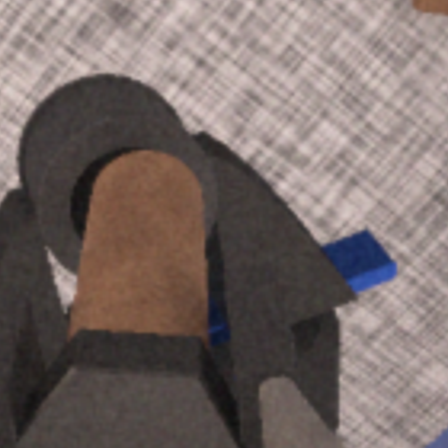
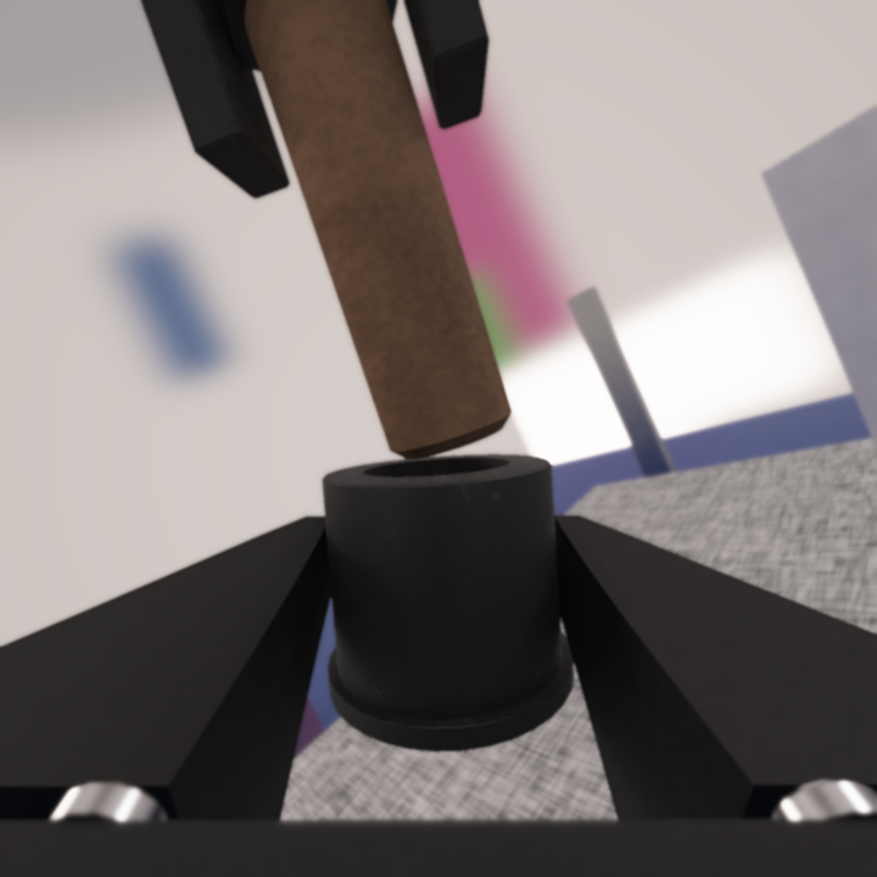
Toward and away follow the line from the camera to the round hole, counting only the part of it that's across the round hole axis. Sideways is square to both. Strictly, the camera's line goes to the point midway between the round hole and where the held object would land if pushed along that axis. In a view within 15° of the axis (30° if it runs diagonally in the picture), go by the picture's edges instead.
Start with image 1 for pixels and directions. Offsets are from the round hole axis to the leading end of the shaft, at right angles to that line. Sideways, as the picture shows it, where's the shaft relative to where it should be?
Too far right

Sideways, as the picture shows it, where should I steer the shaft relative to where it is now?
Further left

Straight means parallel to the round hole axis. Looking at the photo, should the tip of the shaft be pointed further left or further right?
It should be pointed further left.
